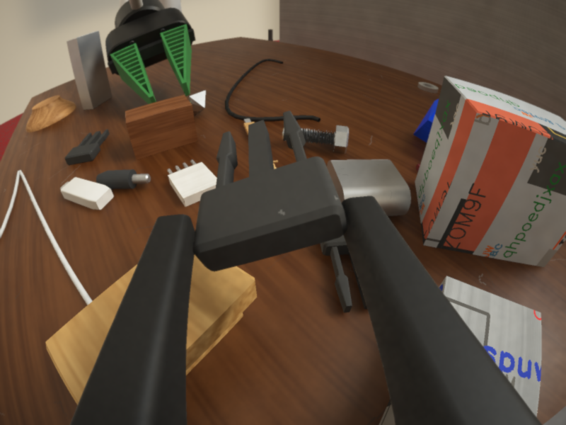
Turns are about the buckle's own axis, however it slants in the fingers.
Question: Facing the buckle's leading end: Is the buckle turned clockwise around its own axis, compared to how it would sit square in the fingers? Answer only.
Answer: yes

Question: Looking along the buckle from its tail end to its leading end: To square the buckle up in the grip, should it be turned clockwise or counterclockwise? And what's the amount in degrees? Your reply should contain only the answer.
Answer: 15.1° clockwise
